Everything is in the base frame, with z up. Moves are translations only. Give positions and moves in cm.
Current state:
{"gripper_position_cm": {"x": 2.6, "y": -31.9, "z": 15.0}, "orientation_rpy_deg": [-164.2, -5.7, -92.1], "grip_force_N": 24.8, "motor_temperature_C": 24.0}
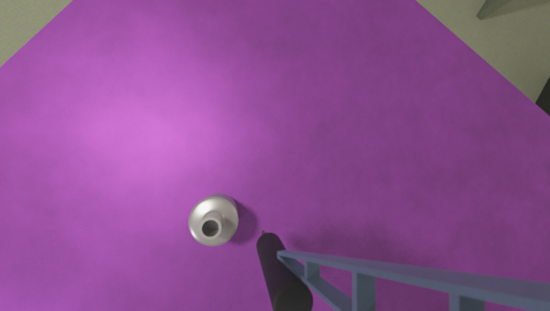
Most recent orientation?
[-164.2, -5.7, -92.1]
